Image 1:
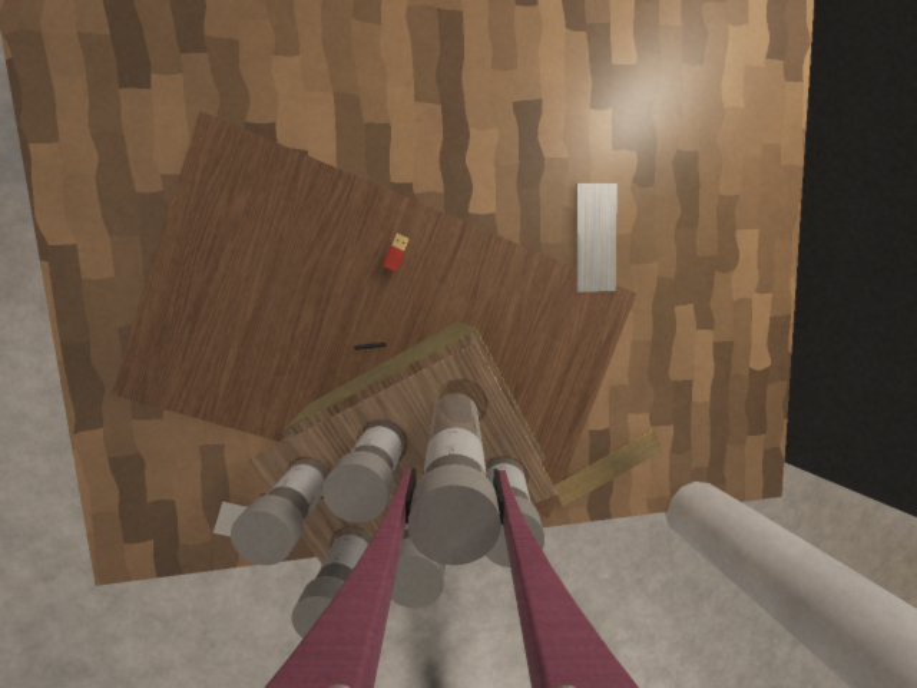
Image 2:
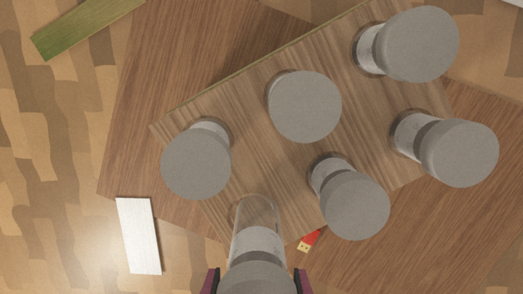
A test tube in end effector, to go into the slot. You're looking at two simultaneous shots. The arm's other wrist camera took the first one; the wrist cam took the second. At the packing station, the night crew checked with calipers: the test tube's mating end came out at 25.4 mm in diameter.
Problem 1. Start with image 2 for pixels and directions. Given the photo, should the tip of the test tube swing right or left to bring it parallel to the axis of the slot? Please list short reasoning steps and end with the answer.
Tip at (257, 212)
50 mm back along its center line: (257, 257)
If it were straight, that would be at (262, 259)
The difference has a component of 4.8 px left
At about 2.19 px/mm, that's 4.8 / 2.19 = 2.2 mm
Its tail end leans asin(2.2 / 50) = 3° that way, so its tip points right
=> left
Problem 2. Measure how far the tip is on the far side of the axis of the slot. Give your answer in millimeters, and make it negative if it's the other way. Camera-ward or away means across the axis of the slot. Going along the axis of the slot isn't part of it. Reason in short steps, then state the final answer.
Image 2: tip at (257, 212), slot at (252, 216)
Image 1: tip at (455, 413), slot at (461, 404)
Let g be the gap along the axis, d the offset away from image 2's camera, and s the offset to the right in image 2
s ≈ 3.4 mm
In image 2 it looks -2.0 mm out along the axis: 0.43 g + 0.9 d - 0.02 s = -2.0
In image 1 it looks 5.5 mm out along the axis: 0.36 g - 0.92 d + 0.14 s = 5.5
Solving: g = 3.8 mm, d = -4.0 mm
=> -4.0
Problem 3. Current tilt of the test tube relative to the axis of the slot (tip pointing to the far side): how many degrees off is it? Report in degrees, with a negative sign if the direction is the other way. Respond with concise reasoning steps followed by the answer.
If it were straight, the test tube would be seen about 25° from end-on
It's seen about 24° from end-on
Its tail end leans 25 - 24 = 1° to the near side, so its tip points to the far side
=> +1
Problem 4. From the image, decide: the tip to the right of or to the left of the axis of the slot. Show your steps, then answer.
Tip at (257, 212), slot at (252, 216)
Gap along the axis ≈ 3.7 mm
Pushed straight in, it lands at (257, 210)
Its miss has a component of 5.6 px right
Scale that way ≈ 1.63 px/mm
Offset = 5.6 / 1.63 = 3.4 mm
=> right
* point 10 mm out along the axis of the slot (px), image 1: (460, 410)
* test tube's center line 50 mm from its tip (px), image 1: (454, 460)
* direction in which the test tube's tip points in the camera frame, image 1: [0.00, -0.22, 0.97]
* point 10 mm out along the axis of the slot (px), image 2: (252, 224)
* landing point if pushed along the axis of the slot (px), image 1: (455, 410)
